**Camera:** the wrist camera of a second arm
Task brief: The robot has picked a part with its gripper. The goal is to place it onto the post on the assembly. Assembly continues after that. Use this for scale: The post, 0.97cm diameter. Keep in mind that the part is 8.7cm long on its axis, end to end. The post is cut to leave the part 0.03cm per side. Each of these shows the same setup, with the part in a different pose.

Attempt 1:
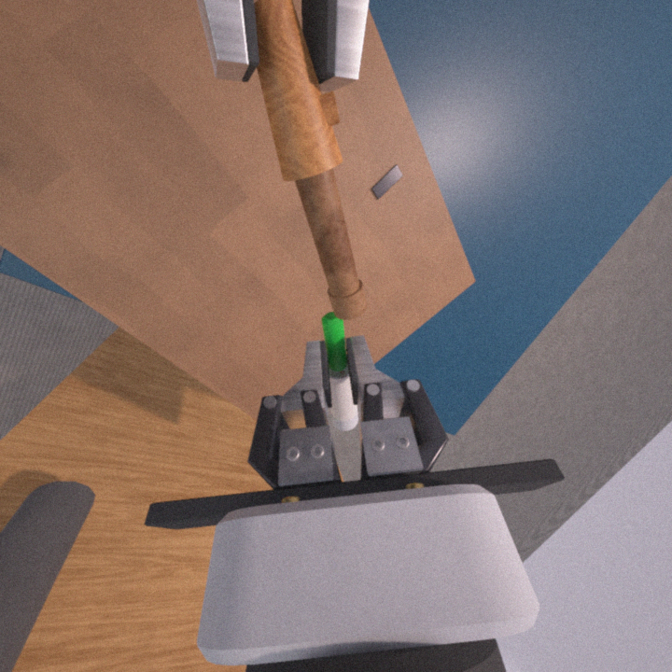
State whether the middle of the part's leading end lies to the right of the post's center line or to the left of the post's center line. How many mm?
8.5 mm right

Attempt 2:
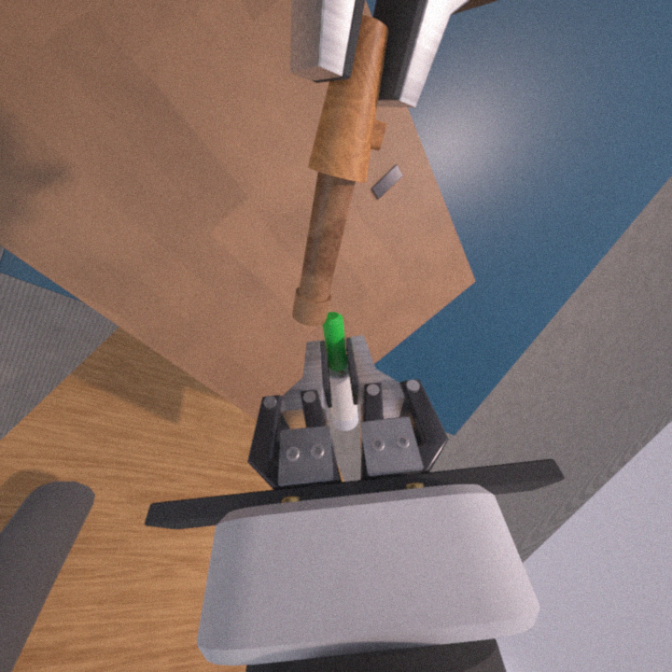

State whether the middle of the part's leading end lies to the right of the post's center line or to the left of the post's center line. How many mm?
9.9 mm left

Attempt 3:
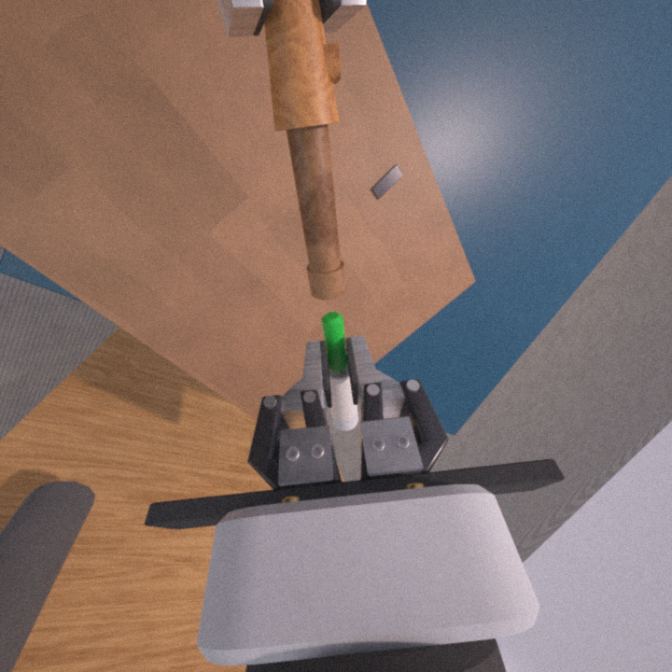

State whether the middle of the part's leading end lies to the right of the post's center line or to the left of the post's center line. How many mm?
0.0 mm

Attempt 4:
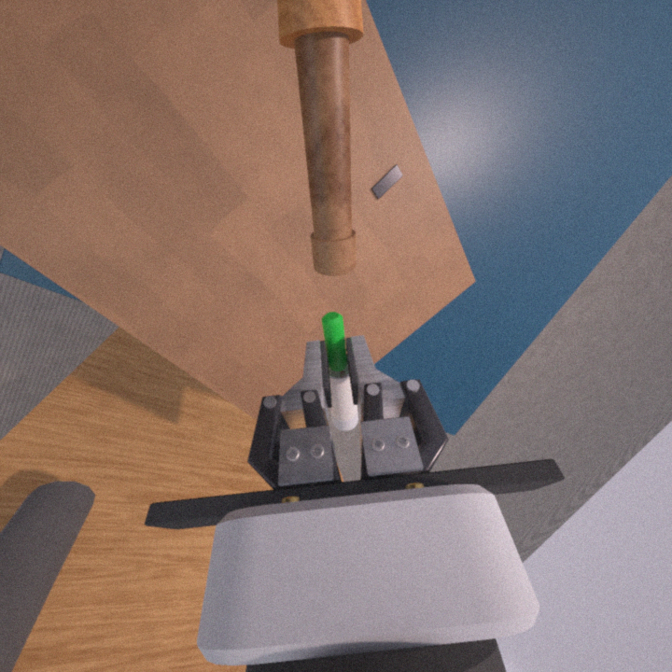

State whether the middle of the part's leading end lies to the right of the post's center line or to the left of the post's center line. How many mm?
3.5 mm right

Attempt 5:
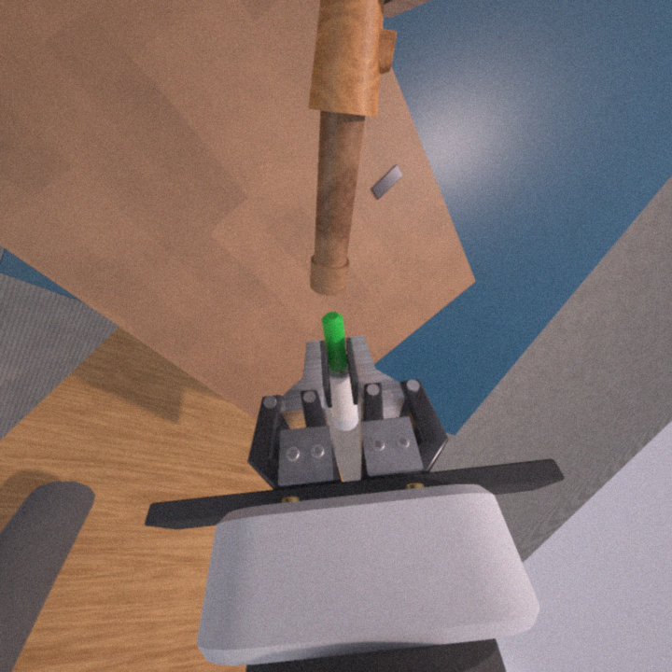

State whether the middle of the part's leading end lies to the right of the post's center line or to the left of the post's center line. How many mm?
0.0 mm
